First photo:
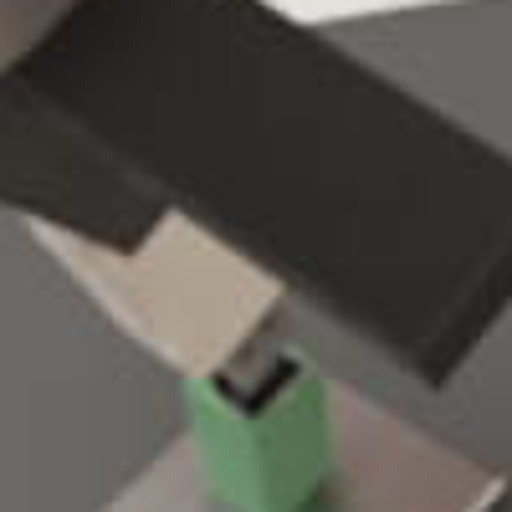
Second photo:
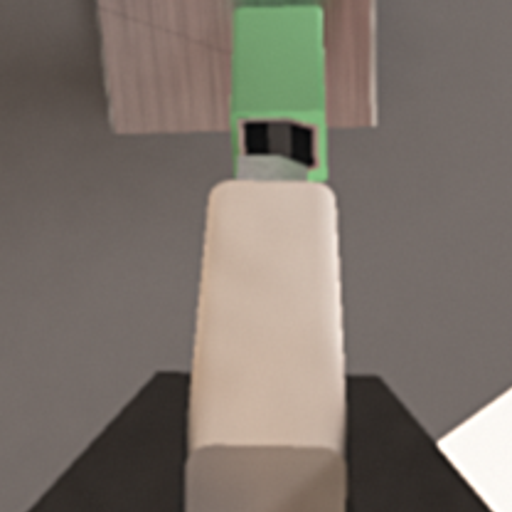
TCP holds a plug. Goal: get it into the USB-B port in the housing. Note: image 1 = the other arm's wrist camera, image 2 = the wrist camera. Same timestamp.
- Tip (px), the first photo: (248, 342)
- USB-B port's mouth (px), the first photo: (252, 376)
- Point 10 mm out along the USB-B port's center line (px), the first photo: (242, 314)
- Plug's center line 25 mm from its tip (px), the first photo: (162, 239)
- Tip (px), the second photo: (272, 189)
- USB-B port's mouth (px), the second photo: (279, 147)
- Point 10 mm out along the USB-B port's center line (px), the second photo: (279, 218)
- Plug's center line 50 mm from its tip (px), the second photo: (265, 498)
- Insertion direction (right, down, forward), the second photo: [-0.01, -0.59, 0.81]
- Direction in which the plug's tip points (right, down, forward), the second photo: [-0.01, -0.29, 0.96]
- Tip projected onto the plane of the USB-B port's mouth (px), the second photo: (272, 145)
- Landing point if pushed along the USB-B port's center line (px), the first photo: (254, 382)
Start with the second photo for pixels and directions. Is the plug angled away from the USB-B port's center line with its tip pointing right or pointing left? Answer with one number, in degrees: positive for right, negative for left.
1
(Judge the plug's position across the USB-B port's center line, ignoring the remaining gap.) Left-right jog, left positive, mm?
-0.7 mm
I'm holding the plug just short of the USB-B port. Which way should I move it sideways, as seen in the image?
Right.
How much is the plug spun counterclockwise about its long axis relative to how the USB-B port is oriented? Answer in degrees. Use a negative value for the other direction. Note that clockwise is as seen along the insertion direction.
-3
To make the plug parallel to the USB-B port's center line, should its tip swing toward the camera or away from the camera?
Toward
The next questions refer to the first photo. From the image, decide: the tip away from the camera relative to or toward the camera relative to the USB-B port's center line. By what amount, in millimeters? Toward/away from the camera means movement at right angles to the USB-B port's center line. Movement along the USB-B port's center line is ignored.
Toward, 0.8 mm
